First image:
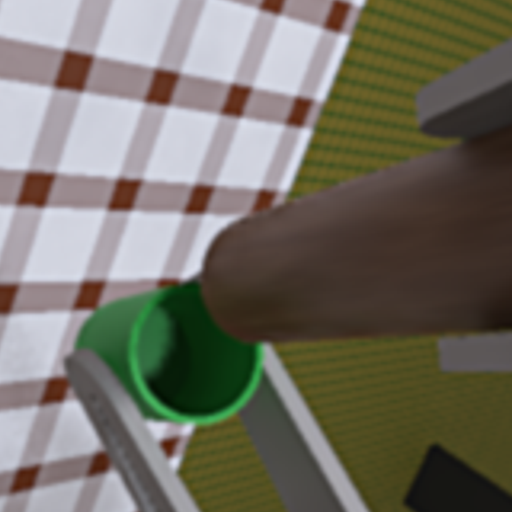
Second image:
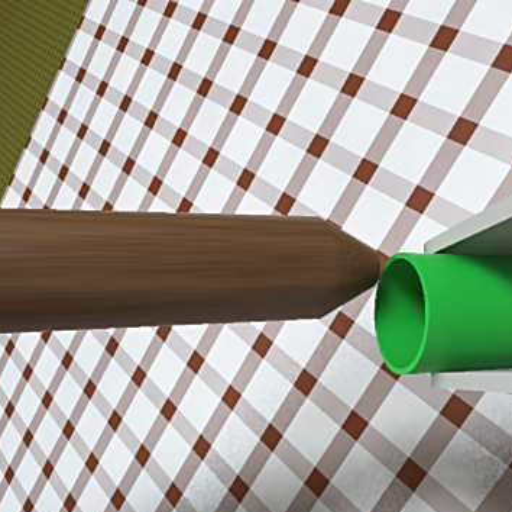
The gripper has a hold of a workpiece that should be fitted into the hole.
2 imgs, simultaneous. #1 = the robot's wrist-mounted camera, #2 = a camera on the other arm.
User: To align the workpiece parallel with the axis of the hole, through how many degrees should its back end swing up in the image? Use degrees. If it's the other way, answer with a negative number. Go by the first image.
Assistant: +1
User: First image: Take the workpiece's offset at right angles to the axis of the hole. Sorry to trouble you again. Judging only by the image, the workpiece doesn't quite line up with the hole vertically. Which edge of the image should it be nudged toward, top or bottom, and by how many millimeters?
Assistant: Bottom, 11 mm
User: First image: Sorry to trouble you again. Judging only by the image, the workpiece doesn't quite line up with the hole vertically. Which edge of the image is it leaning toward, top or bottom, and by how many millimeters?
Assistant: Top, 11 mm
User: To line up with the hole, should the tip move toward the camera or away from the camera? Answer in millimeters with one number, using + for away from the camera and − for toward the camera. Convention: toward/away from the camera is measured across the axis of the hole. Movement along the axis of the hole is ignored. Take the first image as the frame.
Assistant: -8
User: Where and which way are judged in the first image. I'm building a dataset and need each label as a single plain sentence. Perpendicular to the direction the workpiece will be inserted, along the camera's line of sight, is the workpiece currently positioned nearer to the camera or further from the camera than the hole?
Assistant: It is positioned further from the camera.
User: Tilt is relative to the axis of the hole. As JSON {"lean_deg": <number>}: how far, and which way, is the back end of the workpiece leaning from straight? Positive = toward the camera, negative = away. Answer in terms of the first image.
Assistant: {"lean_deg": 2}
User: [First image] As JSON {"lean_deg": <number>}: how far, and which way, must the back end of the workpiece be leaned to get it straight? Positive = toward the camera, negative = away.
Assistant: {"lean_deg": -2}
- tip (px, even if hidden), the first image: [232, 285]
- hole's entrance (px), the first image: [198, 352]
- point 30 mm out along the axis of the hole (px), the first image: [270, 346]
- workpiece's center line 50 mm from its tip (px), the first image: [368, 258]
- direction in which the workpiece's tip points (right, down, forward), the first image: [-0.39, 0.07, 0.92]
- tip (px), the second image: [372, 267]
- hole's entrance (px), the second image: [398, 313]
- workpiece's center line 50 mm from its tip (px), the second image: [132, 270]
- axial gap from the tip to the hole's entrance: 2 mm
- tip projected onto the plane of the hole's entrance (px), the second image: [381, 268]
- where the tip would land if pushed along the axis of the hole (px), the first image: [227, 286]
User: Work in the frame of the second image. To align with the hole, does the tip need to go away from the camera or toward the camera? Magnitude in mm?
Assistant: toward, 9 mm
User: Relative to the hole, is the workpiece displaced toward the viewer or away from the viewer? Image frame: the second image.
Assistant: Away from the viewer
